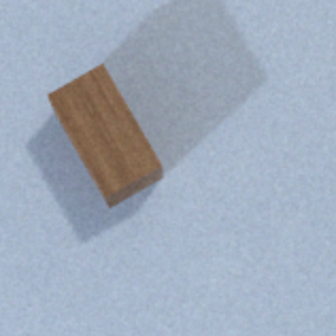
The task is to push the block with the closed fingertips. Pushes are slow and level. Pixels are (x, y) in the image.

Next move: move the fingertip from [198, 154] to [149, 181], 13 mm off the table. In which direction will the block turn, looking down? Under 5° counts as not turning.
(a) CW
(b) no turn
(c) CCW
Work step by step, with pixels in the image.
In the image, it goes mostly left.
The center of mass is at [106, 138].
The push's line passes below the center of mass.
Pushing left, below the center of mass, turns it clockwise.
Answer: a
